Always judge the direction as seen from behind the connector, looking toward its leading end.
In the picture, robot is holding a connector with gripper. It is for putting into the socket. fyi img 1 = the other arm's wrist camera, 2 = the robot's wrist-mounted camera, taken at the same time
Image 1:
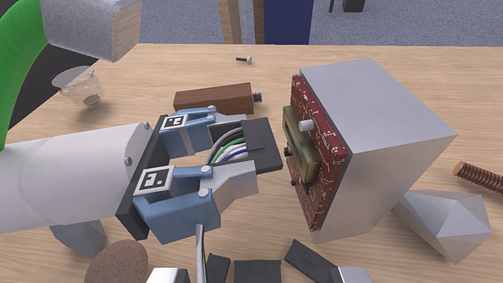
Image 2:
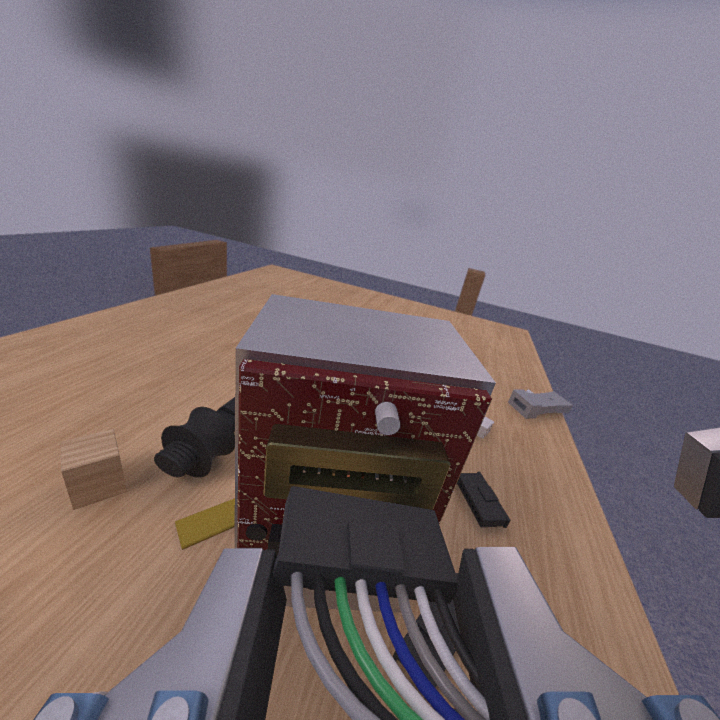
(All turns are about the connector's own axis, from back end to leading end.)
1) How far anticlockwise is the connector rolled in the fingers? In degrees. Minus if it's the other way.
-20
